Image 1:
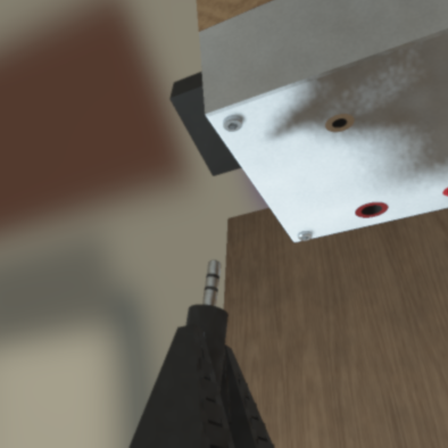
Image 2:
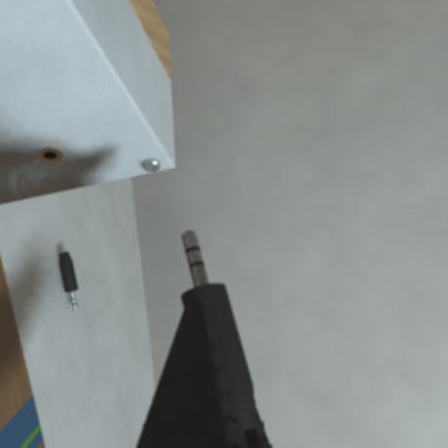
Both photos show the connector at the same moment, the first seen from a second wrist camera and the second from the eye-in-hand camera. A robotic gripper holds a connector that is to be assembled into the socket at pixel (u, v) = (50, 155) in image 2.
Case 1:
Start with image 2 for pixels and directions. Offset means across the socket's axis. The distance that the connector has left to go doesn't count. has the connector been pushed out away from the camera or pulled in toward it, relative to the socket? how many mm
pulled in toward the camera, 17 mm
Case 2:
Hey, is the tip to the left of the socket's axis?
No
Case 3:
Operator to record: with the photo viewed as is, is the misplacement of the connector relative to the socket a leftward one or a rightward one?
Rightward
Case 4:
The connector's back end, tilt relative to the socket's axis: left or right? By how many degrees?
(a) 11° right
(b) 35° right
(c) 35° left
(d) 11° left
a
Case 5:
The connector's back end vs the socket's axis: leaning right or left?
Right
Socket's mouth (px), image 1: (339, 123)
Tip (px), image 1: (214, 261)
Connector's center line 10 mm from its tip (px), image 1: (210, 297)
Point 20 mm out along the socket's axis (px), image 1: (356, 184)
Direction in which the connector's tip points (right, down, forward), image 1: [0.18, -0.79, 0.58]
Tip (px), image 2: (188, 232)
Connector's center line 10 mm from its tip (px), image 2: (198, 273)
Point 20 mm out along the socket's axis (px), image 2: (43, 219)
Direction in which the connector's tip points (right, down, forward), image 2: [-0.21, -0.83, 0.52]
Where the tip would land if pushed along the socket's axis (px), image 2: (181, 122)
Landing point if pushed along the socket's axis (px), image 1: (207, 165)
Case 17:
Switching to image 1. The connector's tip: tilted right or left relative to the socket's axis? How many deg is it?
10° right
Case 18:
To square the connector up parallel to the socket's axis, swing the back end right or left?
Right
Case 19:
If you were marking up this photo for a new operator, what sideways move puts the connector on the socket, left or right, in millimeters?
Right, 38 mm
